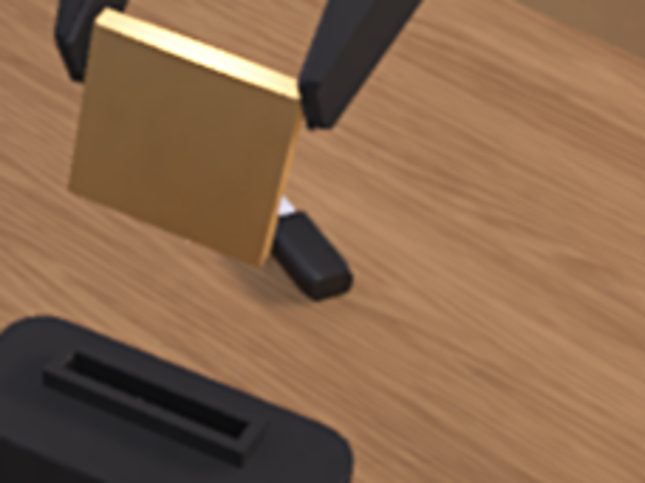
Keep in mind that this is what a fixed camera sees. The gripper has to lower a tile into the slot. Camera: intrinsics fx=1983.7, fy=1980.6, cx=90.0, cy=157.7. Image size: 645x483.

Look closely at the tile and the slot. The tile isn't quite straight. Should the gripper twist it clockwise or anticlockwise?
clockwise
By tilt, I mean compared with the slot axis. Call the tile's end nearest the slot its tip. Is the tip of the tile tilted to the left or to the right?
The tip is tilted to the left.
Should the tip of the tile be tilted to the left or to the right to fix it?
The tip should be tilted to the right.
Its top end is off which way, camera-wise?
Toward the camera.
